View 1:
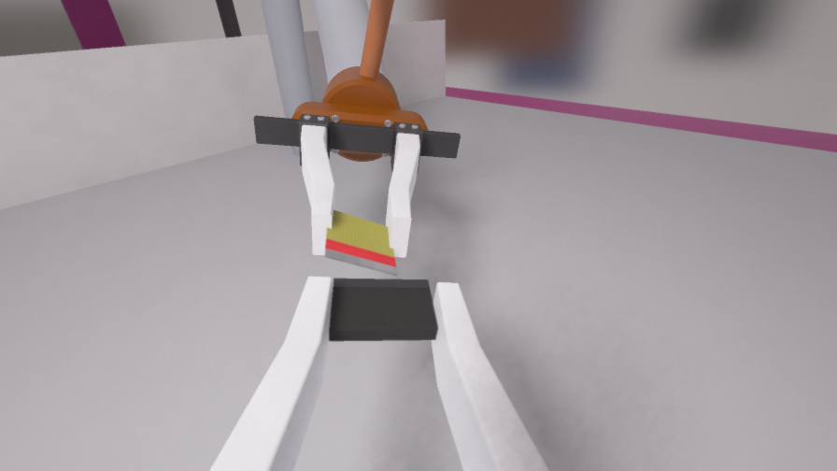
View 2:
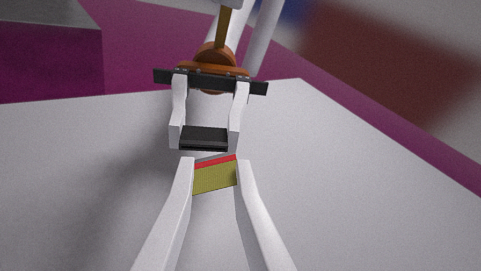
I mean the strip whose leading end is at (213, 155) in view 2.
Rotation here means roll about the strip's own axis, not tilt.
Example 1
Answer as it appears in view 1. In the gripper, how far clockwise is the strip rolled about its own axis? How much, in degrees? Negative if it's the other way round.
19
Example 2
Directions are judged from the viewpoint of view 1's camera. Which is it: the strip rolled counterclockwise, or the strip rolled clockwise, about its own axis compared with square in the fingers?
Clockwise
